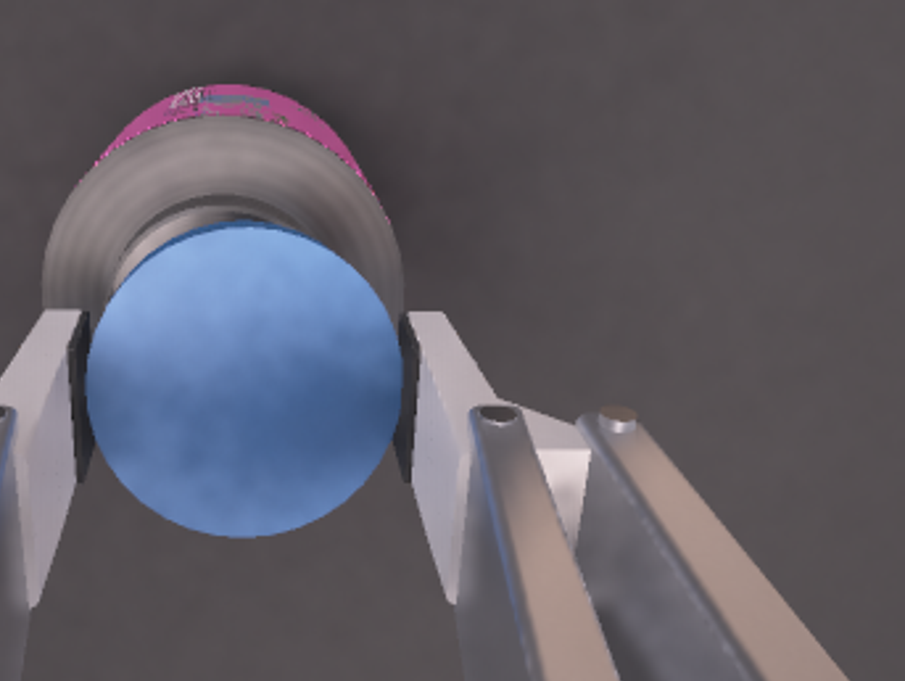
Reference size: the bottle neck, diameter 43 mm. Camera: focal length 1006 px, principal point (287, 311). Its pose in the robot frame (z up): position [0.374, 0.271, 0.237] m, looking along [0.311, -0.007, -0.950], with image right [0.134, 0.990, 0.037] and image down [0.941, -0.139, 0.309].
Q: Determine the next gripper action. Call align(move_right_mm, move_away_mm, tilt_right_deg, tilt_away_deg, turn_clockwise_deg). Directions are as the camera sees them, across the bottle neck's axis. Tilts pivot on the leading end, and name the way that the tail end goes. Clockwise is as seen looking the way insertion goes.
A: align(-3.9, -3.6, -2, 9, 0)
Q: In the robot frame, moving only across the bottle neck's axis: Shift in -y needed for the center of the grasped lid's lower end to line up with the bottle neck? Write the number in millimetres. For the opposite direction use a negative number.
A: 3.1
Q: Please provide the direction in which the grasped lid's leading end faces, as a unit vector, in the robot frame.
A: [0.14, -0.07, -0.99]
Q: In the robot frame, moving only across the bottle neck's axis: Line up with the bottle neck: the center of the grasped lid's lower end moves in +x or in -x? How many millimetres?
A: -x, 4.2 mm
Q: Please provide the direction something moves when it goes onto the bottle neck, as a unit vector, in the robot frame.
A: [0.00, 0.00, -1.00]
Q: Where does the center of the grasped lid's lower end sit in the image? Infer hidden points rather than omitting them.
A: (242, 366)
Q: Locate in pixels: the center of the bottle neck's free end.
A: (222, 322)
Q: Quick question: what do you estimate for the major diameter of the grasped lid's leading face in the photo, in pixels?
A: 292 px
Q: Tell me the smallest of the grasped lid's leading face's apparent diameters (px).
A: 282 px
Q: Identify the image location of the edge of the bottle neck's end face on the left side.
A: (107, 317)
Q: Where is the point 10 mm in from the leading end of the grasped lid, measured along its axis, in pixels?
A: (245, 380)
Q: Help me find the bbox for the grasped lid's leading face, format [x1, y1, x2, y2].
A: [95, 220, 386, 505]
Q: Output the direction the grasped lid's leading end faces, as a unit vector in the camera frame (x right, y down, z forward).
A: [-0.09, -0.16, 0.98]
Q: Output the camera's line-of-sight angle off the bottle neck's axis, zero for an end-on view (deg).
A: 18.7°
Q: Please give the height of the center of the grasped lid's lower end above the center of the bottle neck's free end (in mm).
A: 12.2 mm
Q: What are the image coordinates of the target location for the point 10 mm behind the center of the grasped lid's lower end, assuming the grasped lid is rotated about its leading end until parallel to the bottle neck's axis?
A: (242, 388)
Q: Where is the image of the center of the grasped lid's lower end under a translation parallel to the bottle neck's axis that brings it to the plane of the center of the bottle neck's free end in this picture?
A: (243, 342)
